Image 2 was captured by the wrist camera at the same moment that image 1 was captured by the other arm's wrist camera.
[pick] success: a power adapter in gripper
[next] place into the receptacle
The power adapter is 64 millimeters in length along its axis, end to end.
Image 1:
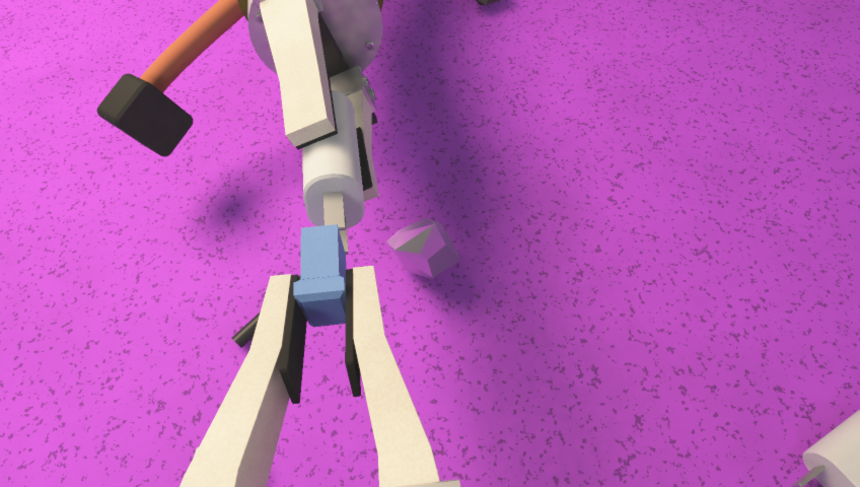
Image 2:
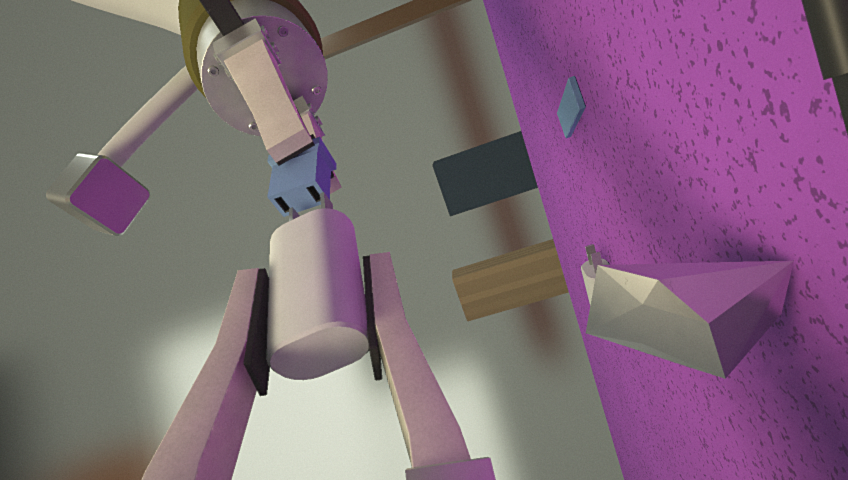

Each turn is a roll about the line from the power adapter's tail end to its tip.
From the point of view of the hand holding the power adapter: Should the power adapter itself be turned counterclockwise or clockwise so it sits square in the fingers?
Clockwise
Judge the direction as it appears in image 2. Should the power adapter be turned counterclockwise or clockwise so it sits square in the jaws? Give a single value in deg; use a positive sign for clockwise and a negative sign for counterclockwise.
+21
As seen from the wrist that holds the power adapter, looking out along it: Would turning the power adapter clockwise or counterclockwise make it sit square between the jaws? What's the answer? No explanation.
Clockwise
